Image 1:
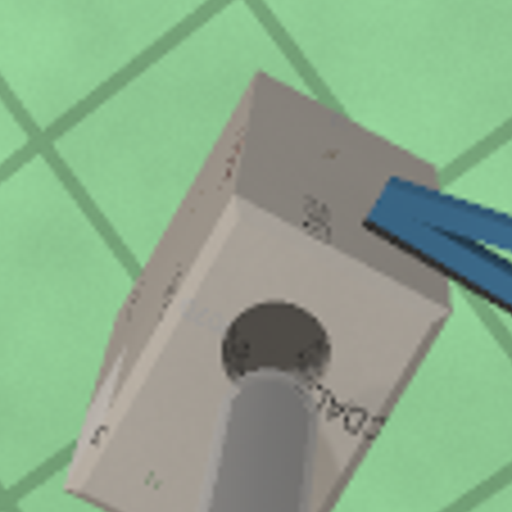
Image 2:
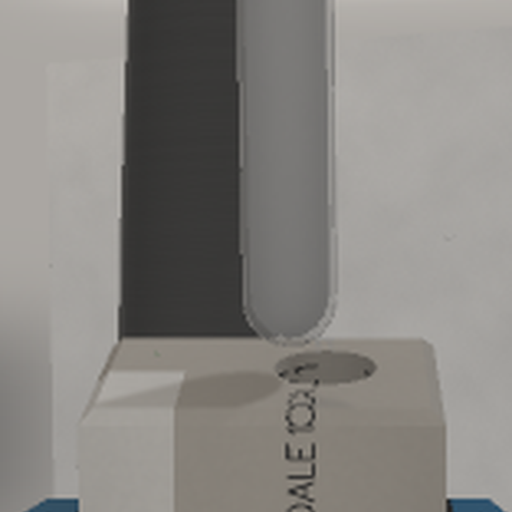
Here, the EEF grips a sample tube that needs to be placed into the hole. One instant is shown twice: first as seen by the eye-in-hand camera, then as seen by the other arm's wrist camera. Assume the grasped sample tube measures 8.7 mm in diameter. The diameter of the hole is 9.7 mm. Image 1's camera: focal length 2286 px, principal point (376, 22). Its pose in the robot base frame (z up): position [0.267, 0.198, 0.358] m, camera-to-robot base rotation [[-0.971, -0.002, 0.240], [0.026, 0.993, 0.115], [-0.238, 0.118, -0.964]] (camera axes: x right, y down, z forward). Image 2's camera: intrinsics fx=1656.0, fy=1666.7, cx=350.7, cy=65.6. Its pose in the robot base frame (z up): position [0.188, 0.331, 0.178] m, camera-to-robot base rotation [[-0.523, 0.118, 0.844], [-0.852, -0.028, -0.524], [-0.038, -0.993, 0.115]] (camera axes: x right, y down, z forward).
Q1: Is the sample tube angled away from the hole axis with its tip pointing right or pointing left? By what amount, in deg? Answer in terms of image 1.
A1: right, 1.2 degrees

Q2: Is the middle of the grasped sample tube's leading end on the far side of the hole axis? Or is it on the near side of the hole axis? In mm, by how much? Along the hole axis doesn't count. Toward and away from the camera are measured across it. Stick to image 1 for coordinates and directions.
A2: far side, 4 mm

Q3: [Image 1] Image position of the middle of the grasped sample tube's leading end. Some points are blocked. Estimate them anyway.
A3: (271, 401)

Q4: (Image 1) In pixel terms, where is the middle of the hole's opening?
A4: (276, 353)

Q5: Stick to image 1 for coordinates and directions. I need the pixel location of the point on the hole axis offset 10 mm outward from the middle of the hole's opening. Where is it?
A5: (271, 395)

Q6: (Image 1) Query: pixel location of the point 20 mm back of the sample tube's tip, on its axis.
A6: (256, 496)

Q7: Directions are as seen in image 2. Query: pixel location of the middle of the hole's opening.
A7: (325, 367)

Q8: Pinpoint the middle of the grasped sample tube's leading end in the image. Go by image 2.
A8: (290, 344)

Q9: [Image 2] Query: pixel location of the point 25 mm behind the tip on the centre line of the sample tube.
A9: (286, 75)

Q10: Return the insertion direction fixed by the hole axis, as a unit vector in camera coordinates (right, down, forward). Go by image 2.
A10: [0.00, 0.99, 0.15]

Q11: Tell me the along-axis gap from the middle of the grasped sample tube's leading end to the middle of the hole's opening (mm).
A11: 3 mm

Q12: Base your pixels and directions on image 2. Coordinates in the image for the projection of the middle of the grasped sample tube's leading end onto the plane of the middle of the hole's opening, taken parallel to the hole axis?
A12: (290, 372)

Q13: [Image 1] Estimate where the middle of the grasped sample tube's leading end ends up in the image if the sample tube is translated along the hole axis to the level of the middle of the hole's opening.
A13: (272, 390)
